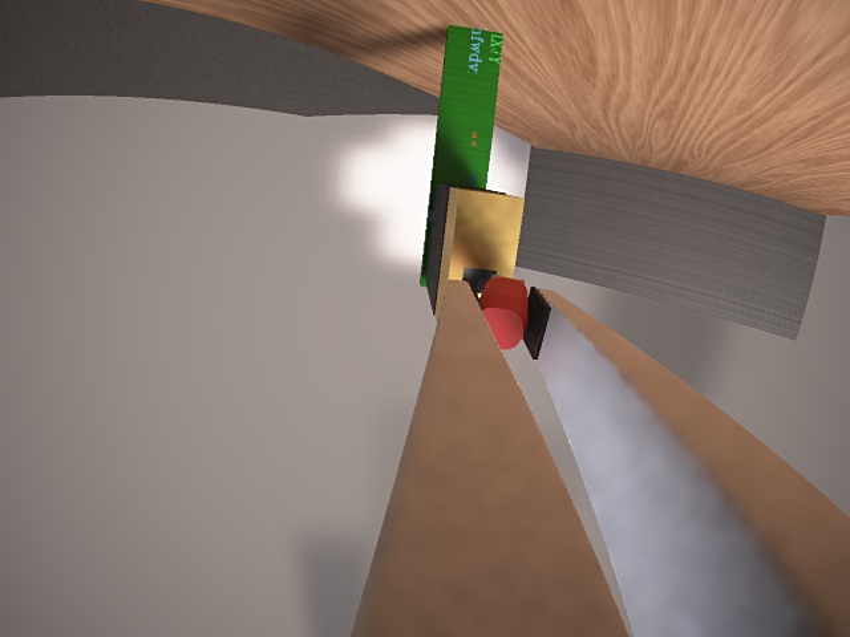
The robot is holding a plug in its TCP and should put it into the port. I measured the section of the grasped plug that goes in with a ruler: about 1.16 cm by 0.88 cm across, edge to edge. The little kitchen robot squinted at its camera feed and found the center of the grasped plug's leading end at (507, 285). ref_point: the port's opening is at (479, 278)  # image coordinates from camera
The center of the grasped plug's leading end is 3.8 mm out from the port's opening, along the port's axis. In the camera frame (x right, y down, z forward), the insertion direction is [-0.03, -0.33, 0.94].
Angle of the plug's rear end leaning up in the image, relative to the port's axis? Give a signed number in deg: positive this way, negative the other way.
1
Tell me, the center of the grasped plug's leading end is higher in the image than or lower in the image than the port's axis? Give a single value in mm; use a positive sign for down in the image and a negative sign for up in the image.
1.7
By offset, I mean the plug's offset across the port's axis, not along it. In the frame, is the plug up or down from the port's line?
It's down from the line in the frame.
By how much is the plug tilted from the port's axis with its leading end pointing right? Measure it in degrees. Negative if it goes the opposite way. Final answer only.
17
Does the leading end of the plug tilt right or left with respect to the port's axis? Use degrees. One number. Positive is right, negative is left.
17
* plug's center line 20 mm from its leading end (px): (504, 300)
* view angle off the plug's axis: 14°
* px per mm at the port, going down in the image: 2.7
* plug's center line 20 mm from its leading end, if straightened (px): (522, 302)
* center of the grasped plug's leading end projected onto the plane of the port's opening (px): (504, 283)
